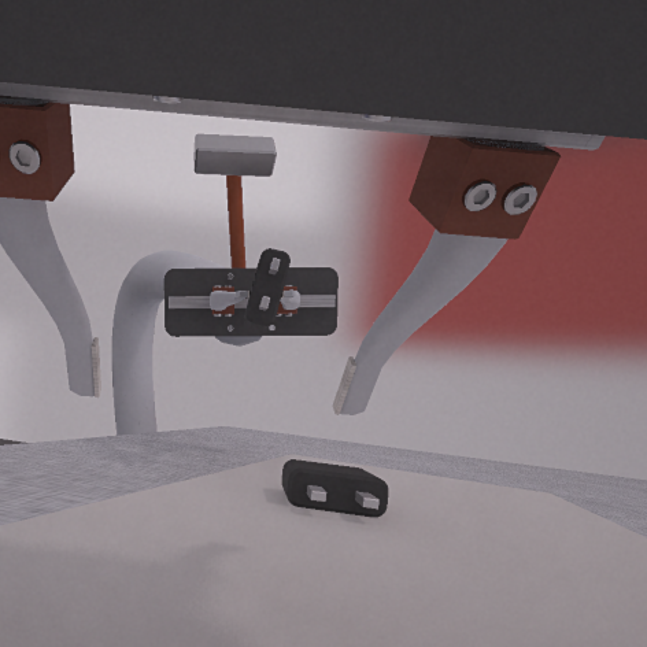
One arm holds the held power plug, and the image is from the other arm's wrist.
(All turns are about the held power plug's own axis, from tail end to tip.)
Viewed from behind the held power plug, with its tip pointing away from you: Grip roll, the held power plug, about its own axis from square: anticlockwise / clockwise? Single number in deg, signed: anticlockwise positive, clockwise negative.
15

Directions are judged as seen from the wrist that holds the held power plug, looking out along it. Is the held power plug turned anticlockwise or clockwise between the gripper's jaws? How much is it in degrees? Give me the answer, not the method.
anticlockwise, 15 deg

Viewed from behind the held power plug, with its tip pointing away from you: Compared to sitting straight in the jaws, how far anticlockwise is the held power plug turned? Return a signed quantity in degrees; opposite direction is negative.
15
